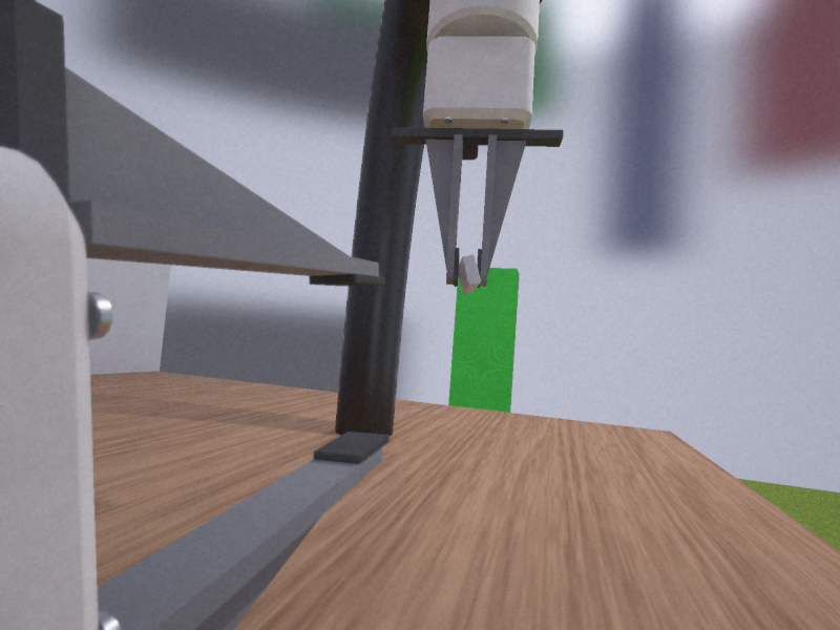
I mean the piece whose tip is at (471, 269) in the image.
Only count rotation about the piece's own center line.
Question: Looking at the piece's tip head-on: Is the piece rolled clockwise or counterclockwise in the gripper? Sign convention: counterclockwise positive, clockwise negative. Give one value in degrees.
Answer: 17
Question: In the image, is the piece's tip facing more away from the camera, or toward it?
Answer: toward
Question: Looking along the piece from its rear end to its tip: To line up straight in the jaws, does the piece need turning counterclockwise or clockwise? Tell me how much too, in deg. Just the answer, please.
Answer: counterclockwise, 17°
